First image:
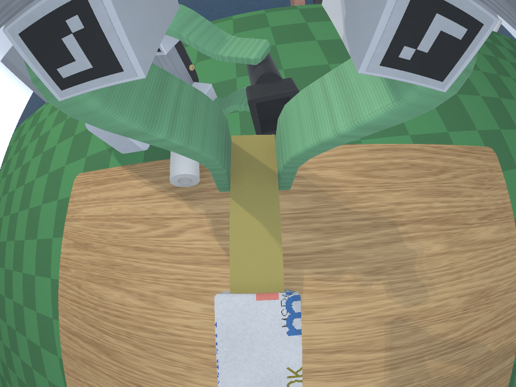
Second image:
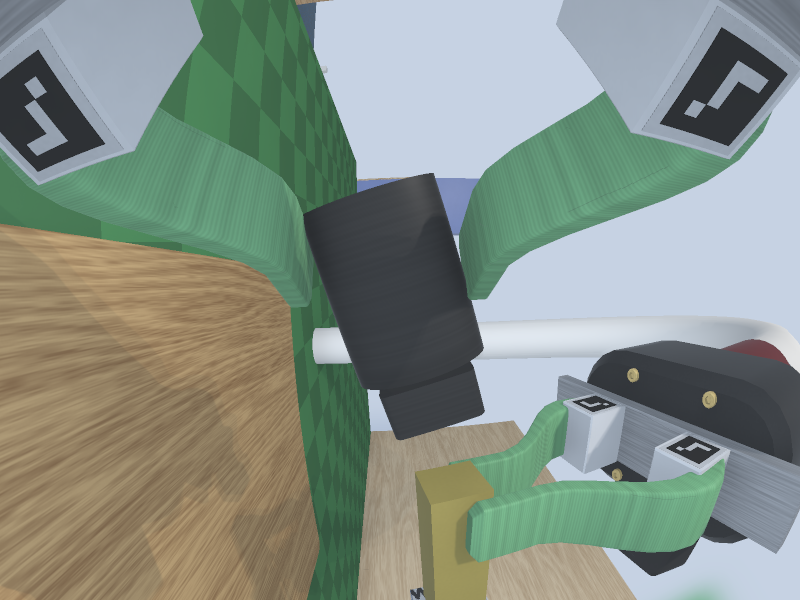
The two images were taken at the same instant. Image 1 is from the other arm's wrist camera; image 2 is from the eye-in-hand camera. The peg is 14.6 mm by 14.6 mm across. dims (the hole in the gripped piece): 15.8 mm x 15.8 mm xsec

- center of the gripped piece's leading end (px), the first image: [277, 115]
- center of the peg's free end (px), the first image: [253, 146]
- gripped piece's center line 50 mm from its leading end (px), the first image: [261, 69]
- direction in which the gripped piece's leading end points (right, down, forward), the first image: [0.12, 0.80, -0.59]
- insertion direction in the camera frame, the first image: [0.03, 0.93, -0.37]
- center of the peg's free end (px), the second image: [452, 480]
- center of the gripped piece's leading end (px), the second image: [435, 406]
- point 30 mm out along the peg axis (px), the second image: [448, 359]
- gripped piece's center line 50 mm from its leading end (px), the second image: [369, 202]
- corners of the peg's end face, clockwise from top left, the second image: [414, 471], [470, 460], [494, 489], [430, 504]
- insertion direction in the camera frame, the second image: [0.08, 0.99, 0.08]
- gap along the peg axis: 15.8 mm
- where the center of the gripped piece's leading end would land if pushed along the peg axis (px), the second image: [437, 461]
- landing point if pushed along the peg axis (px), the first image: [280, 147]
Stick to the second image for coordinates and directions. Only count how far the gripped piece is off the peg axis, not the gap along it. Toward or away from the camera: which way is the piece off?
Away from the camera
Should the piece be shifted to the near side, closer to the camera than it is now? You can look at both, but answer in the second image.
Yes
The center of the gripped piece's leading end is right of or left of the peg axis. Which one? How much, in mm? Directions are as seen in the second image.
left, 3.4 mm
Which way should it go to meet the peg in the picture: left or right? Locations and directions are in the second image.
Right
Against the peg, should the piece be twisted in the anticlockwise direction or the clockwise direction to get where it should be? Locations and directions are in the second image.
anticlockwise
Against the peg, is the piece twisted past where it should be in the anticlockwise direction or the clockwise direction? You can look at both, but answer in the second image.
clockwise
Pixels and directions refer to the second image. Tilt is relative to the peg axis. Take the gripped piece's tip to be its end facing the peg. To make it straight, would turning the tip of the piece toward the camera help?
Yes
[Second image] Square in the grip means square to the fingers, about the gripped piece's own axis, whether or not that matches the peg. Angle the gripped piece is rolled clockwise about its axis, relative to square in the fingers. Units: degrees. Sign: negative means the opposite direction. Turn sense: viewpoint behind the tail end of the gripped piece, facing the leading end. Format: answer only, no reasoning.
0
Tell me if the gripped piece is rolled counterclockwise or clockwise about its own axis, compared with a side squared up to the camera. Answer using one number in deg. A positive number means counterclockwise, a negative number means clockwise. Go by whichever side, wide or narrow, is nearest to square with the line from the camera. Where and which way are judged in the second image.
-1
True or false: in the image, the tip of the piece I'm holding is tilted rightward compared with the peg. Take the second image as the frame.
True
